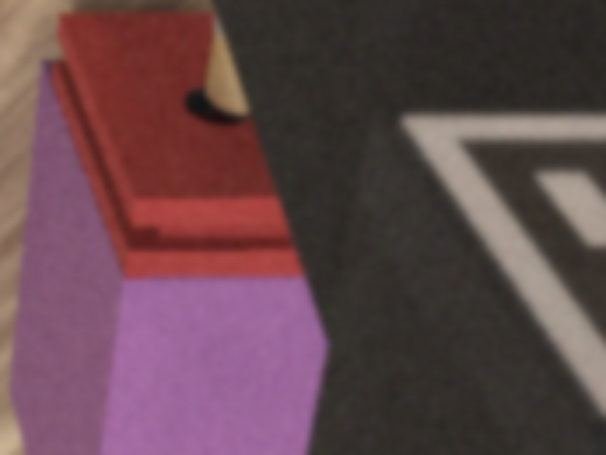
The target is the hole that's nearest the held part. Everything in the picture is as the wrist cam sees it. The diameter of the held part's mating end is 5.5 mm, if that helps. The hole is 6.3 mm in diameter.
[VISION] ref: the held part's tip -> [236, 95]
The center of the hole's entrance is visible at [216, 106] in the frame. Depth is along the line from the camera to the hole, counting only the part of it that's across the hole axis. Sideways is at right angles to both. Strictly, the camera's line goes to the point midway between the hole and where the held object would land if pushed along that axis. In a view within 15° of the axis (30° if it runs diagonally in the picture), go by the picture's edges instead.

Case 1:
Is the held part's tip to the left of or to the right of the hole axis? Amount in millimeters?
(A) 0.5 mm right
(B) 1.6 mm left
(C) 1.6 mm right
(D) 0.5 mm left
C

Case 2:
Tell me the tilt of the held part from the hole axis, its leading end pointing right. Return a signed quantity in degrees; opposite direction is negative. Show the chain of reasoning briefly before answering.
Leading end at [236, 95]
10 mm back along its center line: [252, 5]
If it were straight, that would be at [250, 2]
The difference has a component of 1.9 px right
At about 11.84 px/mm, that's 1.9 / 11.84 = 0.2 mm
Its back end leans asin(0.2 / 10) = 1° that way, so its leading end points left
=> -1

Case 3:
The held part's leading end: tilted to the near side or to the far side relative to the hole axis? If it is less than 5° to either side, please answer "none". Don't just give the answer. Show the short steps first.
If it were straight, the held part would be seen about 57° from end-on
It's seen about 55° from end-on
Its back end leans 57 - 55 = 2° to the near side, so its leading end points to the far side
=> none

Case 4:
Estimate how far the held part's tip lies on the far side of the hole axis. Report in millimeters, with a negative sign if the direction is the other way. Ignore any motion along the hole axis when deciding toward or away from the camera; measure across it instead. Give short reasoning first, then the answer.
Leading end at [236, 95], hole at [216, 106]
Gap along the axis ≈ 5.2 mm
Pushed straight in, it lands at [229, 142]
Its miss has a component of 32.4 px to the near side
Scale that way ≈ 6.06 px/mm
Offset = 32.4 / 6.06 = 5.3 mm
=> -5.3
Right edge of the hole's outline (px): [250, 113]
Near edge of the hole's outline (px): [213, 124]
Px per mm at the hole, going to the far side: 5.9
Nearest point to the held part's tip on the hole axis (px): [223, 61]
